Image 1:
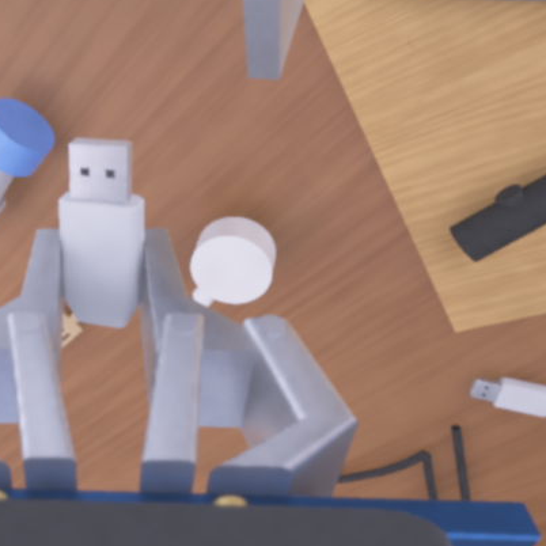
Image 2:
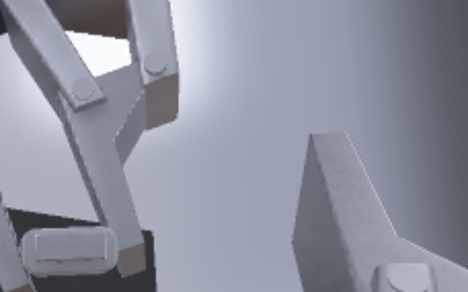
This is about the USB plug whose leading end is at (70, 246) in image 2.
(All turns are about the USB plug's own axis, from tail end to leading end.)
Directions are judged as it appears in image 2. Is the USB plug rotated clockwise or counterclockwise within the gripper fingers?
Clockwise

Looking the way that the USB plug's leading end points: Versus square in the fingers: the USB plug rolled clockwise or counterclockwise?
Counterclockwise

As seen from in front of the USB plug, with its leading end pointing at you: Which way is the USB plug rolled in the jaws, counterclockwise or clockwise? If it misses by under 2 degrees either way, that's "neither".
Clockwise

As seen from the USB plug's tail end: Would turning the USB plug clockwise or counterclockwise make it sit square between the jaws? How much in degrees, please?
18 degrees clockwise
